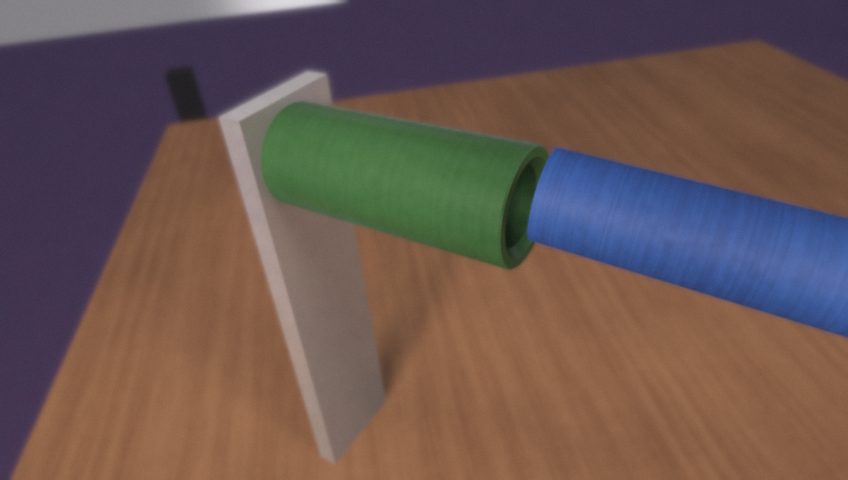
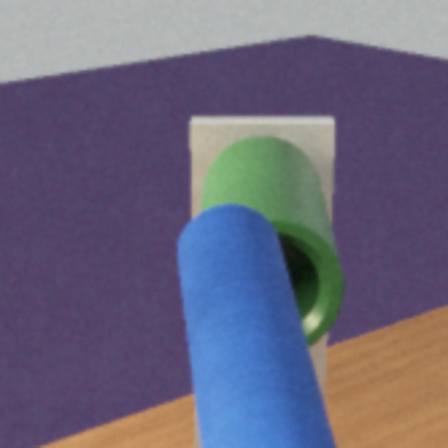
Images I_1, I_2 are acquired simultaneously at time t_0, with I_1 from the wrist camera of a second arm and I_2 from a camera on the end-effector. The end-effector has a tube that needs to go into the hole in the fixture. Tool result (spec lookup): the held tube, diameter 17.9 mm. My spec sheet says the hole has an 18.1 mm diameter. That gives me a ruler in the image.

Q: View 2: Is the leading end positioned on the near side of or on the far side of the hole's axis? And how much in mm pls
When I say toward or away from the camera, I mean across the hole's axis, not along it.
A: Near side, 9.7 mm

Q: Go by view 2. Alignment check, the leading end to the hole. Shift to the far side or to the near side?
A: Far side

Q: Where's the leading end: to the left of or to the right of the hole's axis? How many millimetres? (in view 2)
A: Left, 7.1 mm

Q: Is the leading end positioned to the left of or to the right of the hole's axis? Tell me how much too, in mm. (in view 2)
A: Left, 7.1 mm

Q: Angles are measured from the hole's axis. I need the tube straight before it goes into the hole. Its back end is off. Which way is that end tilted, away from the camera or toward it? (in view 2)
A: Away from the camera.

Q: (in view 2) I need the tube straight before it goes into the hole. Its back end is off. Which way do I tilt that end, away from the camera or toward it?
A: Toward the camera.
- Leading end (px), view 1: [544, 194]
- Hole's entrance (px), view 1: [527, 208]
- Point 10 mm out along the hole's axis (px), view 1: [574, 219]
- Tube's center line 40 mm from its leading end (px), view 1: [783, 260]
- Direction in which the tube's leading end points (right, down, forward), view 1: [-0.89, -0.29, 0.35]
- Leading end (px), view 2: [228, 252]
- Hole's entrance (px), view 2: [270, 290]
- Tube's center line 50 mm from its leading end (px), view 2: [257, 395]
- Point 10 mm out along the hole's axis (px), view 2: [272, 309]
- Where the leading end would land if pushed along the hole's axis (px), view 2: [228, 241]
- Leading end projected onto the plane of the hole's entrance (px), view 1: [512, 187]
